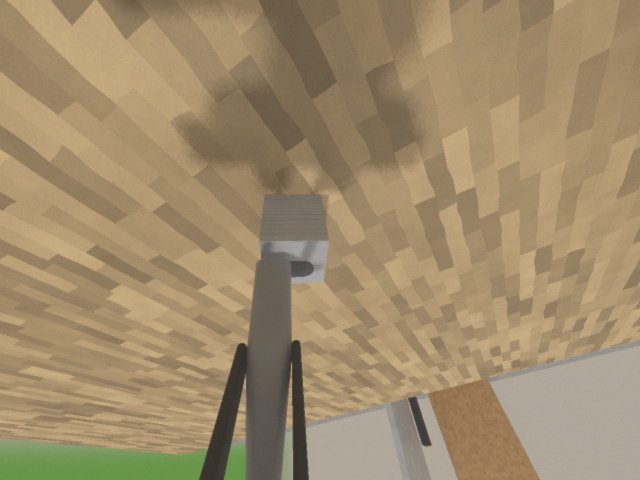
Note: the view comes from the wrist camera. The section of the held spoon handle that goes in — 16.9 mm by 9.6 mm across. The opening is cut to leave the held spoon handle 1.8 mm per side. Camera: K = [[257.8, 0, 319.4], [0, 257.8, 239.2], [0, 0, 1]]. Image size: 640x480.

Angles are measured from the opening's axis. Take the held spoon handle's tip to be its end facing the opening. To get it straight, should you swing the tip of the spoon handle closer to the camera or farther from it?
farther
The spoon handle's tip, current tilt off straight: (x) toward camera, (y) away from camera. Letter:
x
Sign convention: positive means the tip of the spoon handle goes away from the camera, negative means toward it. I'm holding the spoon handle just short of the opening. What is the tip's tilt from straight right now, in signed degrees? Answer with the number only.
-2.7
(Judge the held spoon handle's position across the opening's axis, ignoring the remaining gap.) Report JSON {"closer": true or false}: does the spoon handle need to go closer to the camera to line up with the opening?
{"closer": false}
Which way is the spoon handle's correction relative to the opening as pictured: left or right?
Right
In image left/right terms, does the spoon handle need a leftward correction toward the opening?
No
